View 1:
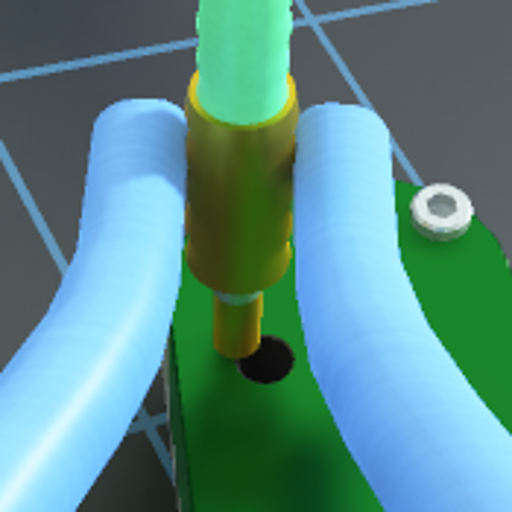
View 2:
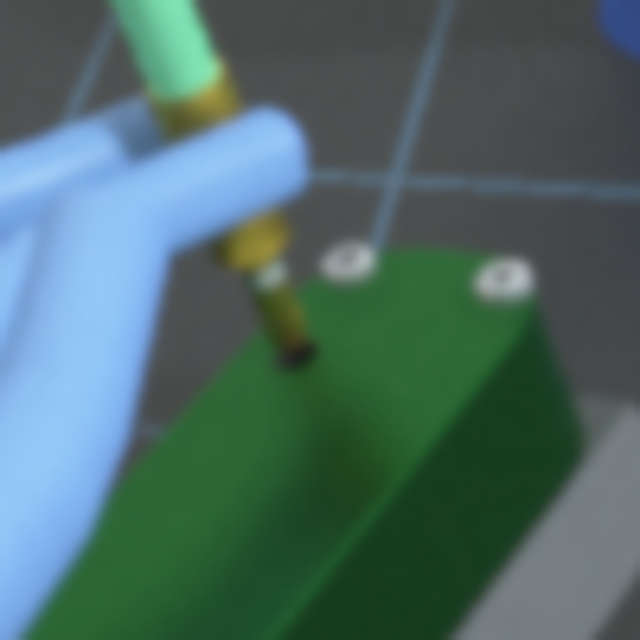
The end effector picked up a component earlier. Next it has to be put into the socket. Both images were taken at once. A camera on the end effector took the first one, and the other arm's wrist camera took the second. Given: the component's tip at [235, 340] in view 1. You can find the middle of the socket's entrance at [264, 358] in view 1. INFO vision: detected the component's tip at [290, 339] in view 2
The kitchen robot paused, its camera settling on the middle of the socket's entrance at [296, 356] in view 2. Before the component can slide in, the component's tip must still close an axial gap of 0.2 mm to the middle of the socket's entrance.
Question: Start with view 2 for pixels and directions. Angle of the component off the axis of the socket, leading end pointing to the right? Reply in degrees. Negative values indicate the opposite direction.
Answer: -2.2
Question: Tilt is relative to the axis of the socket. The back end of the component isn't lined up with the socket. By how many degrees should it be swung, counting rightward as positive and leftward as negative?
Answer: -2.2°
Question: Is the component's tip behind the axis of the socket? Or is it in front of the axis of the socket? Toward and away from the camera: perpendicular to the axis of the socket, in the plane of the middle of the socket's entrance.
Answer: Behind
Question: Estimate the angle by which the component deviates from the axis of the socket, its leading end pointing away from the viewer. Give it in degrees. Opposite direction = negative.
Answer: -1.3
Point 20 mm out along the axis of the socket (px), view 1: [271, 221]
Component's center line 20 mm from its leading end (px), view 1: [239, 193]
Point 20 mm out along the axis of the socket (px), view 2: [225, 201]
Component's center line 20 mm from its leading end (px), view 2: [225, 181]
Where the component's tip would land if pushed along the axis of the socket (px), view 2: [290, 341]
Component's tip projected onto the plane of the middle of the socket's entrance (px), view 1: [235, 341]
